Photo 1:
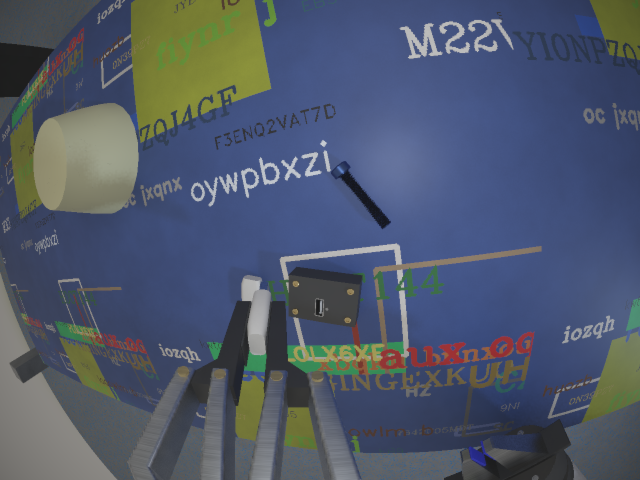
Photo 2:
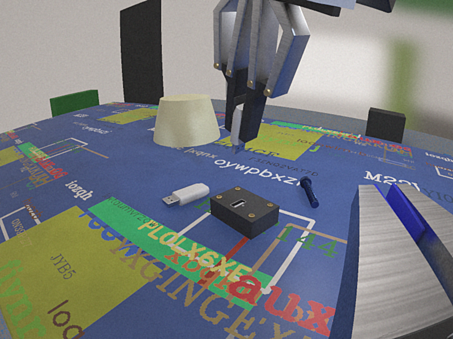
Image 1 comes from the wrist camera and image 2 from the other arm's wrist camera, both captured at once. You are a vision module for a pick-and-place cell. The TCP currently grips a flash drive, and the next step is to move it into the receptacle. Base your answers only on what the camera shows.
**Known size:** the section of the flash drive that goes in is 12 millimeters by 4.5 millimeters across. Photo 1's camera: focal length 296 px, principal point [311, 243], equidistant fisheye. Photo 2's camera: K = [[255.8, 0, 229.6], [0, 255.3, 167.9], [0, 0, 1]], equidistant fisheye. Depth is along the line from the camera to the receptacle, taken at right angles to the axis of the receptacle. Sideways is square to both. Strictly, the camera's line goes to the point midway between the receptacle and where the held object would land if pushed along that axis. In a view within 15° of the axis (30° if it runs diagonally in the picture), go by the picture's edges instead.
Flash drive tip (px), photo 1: [265, 289]
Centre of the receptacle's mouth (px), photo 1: [319, 307]
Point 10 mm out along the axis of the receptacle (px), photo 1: [315, 314]
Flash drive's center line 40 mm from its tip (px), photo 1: [258, 337]
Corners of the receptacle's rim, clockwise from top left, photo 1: [316, 299], [323, 300], [322, 316], [315, 314]
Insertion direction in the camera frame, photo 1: [0.27, -0.26, 0.93]
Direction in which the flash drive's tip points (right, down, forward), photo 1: [-0.05, -0.43, 0.90]
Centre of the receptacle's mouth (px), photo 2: [238, 203]
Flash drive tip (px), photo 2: [237, 150]
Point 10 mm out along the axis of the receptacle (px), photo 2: [238, 192]
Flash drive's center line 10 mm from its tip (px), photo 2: [239, 141]
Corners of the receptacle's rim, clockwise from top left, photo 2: [230, 204], [241, 199], [245, 201], [234, 207]
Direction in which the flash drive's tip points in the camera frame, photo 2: [-0.10, 0.72, 0.69]
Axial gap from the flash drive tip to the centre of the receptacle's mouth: 32.3 mm
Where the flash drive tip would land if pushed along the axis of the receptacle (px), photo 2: [237, 183]
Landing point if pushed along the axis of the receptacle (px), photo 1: [284, 270]
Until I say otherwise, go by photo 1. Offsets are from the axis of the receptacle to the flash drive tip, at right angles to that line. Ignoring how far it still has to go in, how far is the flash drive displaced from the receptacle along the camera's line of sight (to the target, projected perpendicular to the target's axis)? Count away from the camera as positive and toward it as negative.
-6.7 mm
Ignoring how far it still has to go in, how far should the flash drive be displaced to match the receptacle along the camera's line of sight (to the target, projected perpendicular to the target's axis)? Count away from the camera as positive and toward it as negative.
+6.7 mm
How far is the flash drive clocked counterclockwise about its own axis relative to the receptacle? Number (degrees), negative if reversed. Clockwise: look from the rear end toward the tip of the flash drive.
0
